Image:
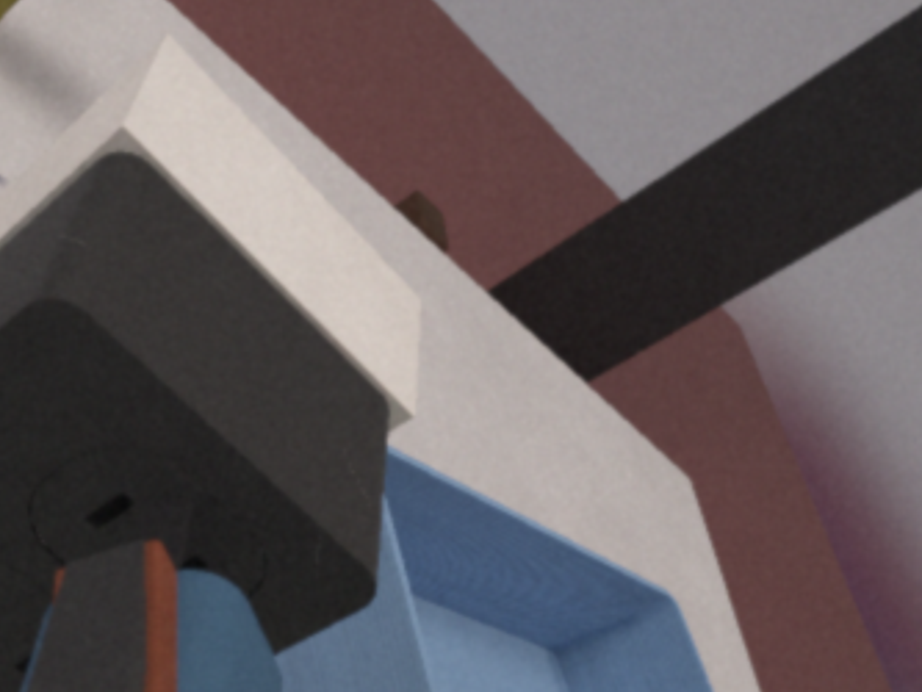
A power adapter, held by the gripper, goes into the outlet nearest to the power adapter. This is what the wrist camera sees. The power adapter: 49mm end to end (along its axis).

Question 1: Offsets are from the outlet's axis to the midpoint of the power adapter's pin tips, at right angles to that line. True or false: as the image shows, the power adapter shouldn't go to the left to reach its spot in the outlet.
False
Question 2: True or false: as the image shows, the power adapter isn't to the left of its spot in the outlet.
True
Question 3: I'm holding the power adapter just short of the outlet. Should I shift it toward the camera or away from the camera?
I should shift it away from the camera.
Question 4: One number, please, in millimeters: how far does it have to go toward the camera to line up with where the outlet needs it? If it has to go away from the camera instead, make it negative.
-3.5 mm
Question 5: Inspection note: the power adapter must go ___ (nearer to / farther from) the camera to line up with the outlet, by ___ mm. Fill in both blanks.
Farther from, 3.5 mm
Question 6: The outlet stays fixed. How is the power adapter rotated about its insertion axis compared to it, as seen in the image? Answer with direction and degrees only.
clockwise 23 degrees
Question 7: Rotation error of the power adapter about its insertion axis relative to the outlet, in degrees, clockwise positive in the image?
+23
